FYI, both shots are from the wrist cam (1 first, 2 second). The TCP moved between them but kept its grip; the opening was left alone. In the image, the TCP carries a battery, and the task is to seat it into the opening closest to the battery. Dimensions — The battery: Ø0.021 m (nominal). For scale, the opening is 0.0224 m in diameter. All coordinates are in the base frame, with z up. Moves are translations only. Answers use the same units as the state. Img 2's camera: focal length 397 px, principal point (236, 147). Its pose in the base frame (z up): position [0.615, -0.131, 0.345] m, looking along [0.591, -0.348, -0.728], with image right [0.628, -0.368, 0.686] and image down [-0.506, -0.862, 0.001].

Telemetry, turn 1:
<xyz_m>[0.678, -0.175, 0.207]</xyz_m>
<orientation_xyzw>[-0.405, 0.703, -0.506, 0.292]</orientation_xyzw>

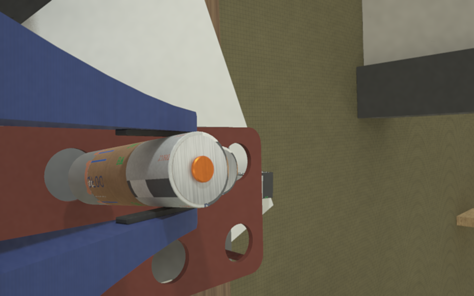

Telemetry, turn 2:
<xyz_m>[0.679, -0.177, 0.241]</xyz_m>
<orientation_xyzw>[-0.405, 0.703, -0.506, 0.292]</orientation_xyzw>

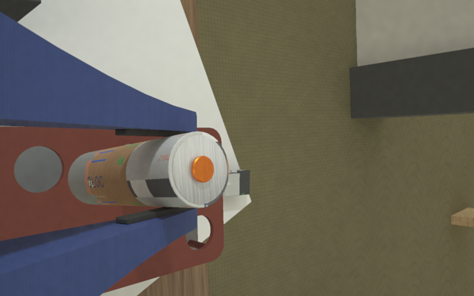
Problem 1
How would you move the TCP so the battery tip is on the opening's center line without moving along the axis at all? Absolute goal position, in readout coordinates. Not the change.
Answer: [0.674, -0.172, 0.241]
